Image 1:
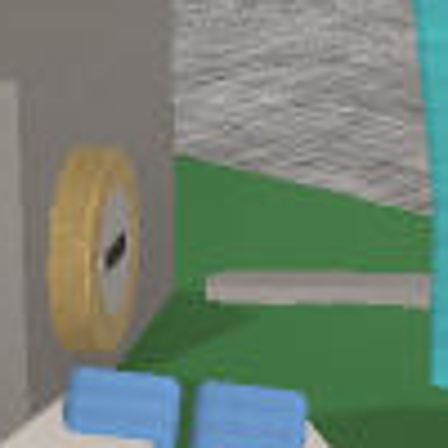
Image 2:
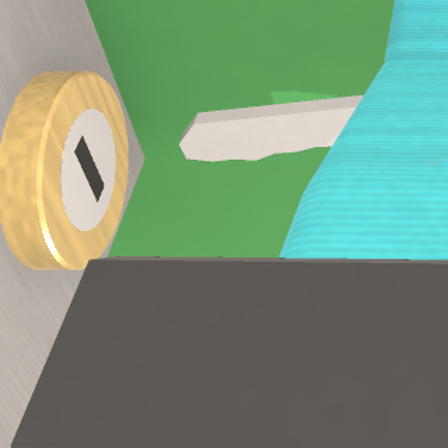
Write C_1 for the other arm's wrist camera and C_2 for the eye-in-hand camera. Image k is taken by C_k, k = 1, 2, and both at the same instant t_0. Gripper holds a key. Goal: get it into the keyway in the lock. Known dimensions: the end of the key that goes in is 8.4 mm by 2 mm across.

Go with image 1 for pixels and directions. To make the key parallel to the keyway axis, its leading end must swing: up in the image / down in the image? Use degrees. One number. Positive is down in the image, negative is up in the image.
-2
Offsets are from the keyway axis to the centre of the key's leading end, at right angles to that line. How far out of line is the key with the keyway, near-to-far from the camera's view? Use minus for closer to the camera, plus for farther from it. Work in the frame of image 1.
+1 mm
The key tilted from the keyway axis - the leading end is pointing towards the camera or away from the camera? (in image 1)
Towards
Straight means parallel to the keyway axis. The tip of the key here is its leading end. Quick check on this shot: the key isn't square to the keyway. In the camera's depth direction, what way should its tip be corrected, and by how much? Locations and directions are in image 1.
Away from the camera, 8°
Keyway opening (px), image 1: [115, 251]
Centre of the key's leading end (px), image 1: [205, 288]
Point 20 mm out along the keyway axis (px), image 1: [288, 262]
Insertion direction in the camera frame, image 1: [-0.98, -0.08, 0.20]
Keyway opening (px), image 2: [89, 169]
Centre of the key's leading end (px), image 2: [184, 145]
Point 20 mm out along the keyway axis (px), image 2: [257, 170]
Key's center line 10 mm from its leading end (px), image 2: [263, 137]
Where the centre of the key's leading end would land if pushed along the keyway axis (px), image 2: [99, 145]
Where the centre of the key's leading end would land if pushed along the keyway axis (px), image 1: [116, 282]
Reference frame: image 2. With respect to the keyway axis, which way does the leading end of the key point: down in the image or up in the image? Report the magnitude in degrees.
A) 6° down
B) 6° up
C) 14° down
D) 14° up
A
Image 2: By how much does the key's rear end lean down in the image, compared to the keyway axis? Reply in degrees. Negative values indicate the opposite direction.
-6
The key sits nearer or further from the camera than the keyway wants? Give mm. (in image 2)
Further, 2 mm.
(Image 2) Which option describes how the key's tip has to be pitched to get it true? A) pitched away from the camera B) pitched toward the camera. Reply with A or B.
B
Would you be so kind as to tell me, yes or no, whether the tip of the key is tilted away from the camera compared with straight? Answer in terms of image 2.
Yes
